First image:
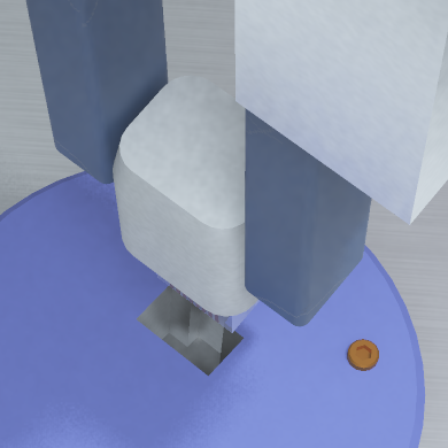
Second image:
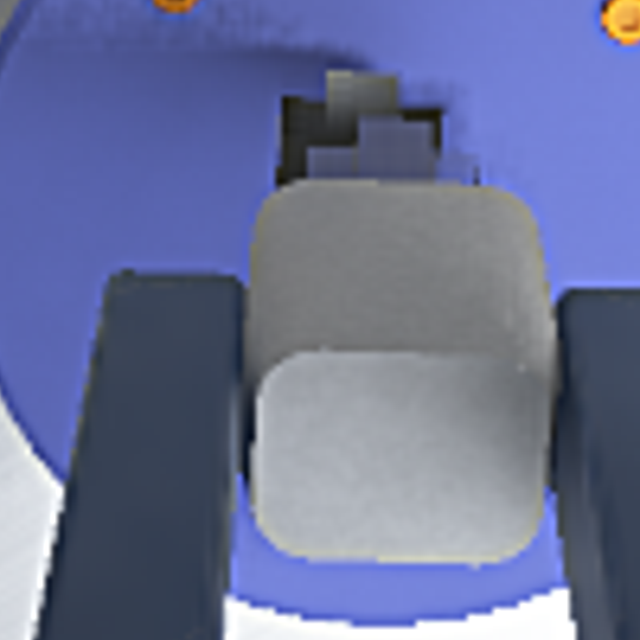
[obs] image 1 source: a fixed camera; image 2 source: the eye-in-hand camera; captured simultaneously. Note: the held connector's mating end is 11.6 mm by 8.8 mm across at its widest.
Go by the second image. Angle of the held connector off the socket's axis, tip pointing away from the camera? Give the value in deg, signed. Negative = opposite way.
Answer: -6
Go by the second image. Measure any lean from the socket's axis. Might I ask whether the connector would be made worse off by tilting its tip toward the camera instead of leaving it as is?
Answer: Yes
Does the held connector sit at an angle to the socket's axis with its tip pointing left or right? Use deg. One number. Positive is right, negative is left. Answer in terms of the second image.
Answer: 0
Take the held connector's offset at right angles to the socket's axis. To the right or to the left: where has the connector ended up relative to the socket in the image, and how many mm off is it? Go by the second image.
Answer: To the right, 2 mm
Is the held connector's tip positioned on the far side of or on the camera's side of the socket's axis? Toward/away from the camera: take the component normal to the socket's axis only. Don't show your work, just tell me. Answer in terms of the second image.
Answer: camera's side
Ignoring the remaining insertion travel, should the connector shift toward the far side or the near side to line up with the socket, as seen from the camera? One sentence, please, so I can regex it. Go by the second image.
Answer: It should shift toward the far side.
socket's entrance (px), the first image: (190, 328)
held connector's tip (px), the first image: (211, 286)
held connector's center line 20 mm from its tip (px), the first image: (209, 220)
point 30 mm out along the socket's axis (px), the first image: (199, 214)
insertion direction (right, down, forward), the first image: [-0.03, 0.43, 0.90]
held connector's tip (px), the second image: (390, 192)
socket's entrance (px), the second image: (359, 147)
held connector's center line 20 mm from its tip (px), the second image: (395, 318)
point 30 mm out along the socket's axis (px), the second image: (357, 275)
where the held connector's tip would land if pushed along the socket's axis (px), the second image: (389, 139)
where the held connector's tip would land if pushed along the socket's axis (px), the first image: (206, 334)
